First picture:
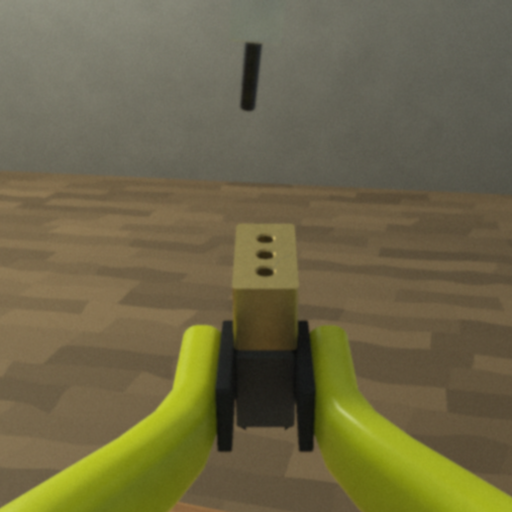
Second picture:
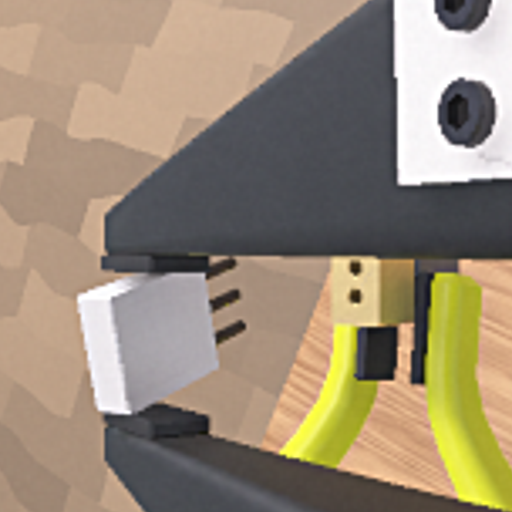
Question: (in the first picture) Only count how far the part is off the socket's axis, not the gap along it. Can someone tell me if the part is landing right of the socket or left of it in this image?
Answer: It's landing left of it.

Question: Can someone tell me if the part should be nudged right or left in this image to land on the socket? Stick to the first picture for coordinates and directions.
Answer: It should be nudged right.

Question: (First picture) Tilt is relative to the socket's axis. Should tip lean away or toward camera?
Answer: toward

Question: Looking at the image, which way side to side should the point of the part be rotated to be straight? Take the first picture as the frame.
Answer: Right

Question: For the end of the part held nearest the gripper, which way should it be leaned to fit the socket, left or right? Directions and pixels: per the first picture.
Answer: left

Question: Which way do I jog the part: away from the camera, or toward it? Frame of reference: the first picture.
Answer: away
